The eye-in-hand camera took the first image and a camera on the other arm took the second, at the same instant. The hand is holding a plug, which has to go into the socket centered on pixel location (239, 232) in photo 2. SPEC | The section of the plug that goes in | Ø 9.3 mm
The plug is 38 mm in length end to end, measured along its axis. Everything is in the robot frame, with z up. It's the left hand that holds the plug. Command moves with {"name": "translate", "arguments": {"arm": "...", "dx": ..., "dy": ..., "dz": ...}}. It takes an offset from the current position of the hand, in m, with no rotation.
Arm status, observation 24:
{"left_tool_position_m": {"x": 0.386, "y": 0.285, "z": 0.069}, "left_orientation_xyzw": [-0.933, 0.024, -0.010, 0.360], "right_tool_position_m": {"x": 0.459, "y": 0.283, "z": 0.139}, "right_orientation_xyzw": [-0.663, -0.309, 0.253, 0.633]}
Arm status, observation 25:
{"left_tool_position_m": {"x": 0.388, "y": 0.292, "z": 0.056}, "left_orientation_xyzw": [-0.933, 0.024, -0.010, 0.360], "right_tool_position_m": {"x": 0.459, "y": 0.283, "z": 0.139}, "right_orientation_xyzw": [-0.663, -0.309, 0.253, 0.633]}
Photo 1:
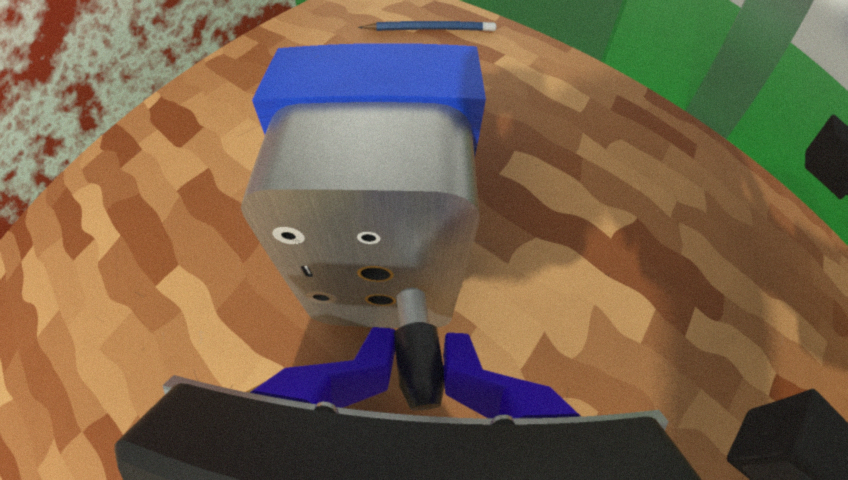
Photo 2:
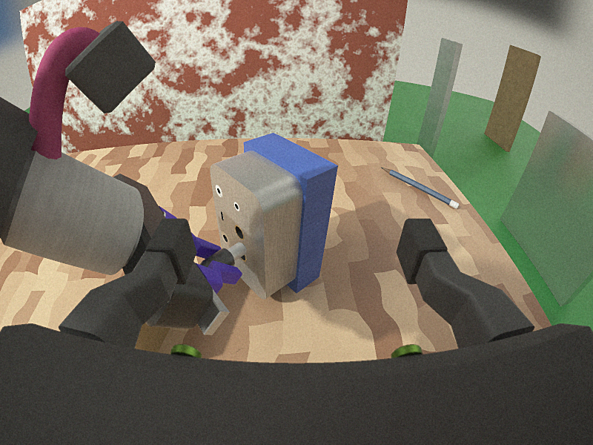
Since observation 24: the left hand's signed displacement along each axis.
{"x": 0.002, "y": 0.007, "z": -0.013}

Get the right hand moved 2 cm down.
{"name": "translate", "arguments": {"arm": "right", "dx": 0.000, "dy": 0.000, "dz": -0.020}}
